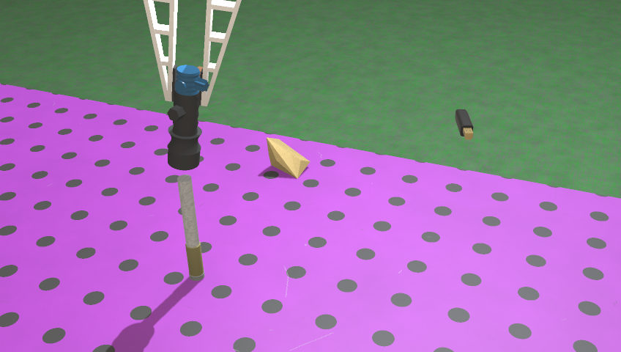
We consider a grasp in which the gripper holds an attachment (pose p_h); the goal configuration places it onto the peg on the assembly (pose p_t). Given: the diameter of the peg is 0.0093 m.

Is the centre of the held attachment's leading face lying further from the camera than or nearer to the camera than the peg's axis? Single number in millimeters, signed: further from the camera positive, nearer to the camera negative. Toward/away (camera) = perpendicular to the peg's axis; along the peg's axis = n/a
1.1

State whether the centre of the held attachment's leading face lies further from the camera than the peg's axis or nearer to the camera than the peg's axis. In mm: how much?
1.1 mm further

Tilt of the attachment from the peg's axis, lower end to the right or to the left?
Left

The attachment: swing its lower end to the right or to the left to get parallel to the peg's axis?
Right

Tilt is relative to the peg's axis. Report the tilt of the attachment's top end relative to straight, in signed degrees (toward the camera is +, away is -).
+3.0°

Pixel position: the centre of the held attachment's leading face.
[183, 162]

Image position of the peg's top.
[184, 178]

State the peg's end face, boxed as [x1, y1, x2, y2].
[177, 174, 191, 181]

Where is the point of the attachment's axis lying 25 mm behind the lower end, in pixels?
[185, 128]

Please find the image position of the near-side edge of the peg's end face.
[184, 181]

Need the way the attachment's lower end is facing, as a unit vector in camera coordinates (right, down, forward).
[-0.14, 0.84, 0.52]

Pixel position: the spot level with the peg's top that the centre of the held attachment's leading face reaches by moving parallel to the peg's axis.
[185, 177]
